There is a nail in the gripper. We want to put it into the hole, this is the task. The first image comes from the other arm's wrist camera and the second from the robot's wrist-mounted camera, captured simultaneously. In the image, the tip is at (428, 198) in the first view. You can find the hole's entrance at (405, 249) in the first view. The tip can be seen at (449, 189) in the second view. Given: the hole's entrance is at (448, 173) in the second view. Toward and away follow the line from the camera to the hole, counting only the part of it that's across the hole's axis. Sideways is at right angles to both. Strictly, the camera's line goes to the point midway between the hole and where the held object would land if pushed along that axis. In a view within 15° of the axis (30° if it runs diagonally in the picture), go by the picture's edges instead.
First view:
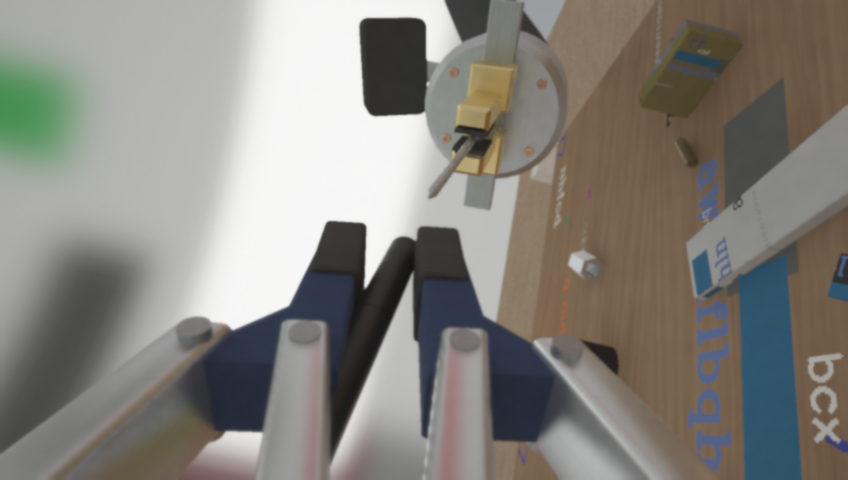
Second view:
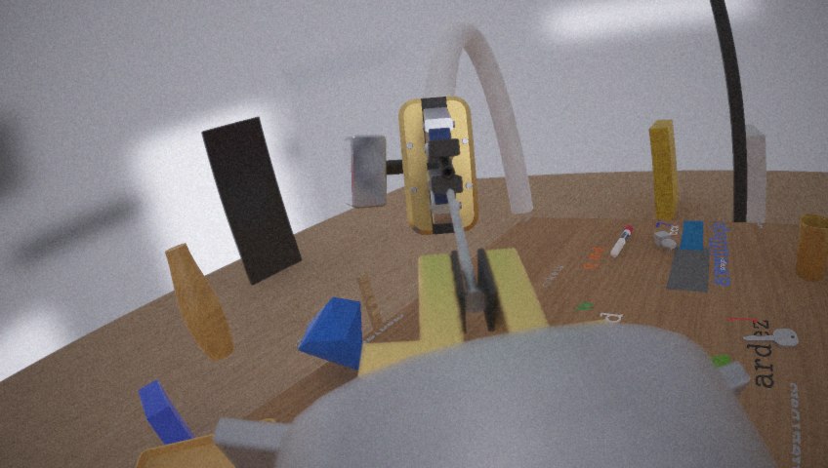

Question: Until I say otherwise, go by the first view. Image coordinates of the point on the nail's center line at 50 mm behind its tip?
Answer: (462, 152)
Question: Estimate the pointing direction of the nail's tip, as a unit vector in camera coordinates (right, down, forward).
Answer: [-0.27, 0.42, -0.86]
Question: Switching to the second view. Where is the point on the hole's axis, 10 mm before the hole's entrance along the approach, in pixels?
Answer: (449, 178)
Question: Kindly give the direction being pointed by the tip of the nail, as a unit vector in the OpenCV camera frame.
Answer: [0.00, -0.47, 0.88]
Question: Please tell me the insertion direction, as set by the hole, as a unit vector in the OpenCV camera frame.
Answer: [0.01, -0.40, 0.92]
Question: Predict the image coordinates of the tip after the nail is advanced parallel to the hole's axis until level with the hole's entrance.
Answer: (444, 173)
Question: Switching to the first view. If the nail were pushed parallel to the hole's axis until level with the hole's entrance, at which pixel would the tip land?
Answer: (405, 243)
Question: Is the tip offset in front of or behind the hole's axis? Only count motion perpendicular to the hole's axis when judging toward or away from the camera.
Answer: in front
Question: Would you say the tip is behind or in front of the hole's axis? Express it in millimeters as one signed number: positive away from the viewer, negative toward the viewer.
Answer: -1.6
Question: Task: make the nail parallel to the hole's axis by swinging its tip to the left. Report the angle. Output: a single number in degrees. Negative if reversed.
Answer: -4
